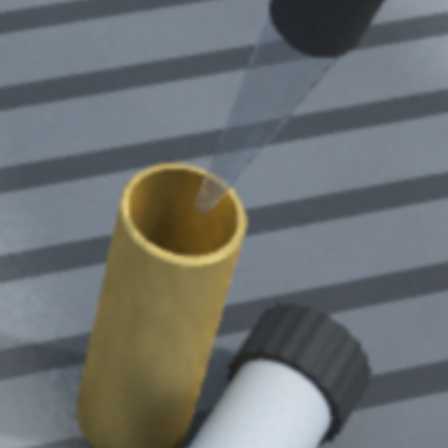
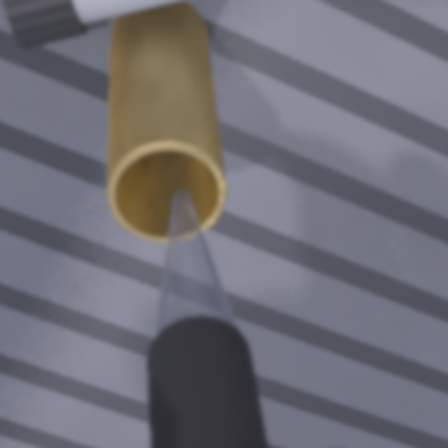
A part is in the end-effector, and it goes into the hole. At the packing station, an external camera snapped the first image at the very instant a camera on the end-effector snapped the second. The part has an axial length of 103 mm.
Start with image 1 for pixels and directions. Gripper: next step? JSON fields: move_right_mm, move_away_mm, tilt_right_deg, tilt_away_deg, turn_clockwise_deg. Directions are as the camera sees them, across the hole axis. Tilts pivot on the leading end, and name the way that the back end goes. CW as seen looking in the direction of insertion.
{"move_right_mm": -2.6, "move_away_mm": 3.9, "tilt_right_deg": -9, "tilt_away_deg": 6, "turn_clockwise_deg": 0}
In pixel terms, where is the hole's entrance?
(183, 211)
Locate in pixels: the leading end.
(201, 207)
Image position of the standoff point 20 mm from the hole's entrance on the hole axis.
(204, 127)
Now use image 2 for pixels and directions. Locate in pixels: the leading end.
(181, 196)
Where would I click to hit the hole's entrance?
(167, 194)
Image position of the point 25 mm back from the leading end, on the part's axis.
(189, 267)
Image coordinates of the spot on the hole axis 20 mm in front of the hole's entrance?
(171, 269)
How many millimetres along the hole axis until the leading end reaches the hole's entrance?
7 mm
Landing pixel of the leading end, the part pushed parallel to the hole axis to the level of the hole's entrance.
(179, 172)
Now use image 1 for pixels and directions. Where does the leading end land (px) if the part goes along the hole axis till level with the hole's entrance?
(194, 235)
